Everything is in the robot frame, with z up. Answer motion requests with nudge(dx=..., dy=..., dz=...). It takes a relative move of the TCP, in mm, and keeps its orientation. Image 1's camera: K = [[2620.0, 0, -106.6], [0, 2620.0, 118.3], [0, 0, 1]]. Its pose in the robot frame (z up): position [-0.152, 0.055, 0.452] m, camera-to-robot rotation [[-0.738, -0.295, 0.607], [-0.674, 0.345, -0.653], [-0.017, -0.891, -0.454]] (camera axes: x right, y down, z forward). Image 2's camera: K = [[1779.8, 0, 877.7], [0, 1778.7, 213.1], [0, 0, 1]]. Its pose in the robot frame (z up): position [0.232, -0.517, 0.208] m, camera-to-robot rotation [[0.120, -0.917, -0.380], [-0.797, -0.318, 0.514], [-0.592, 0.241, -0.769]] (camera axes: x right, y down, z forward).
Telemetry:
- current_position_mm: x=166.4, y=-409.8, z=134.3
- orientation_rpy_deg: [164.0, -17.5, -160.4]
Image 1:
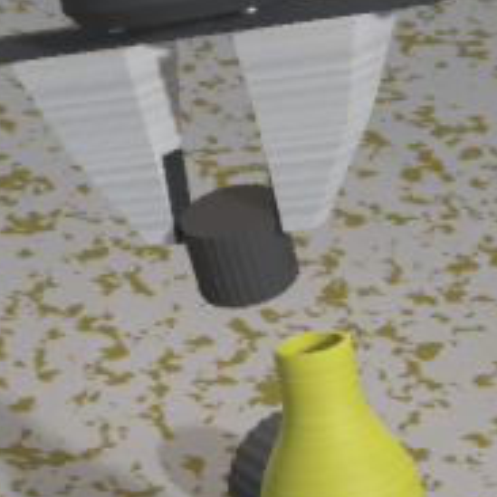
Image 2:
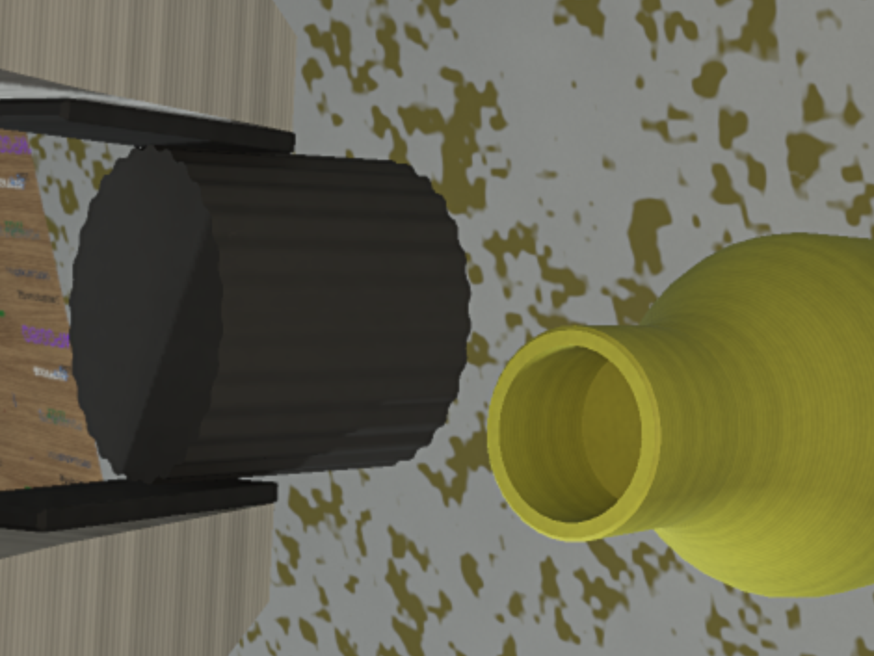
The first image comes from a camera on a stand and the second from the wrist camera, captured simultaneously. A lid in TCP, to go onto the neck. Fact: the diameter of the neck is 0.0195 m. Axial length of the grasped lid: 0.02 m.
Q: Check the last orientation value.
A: [164.0, -17.5, -160.4]
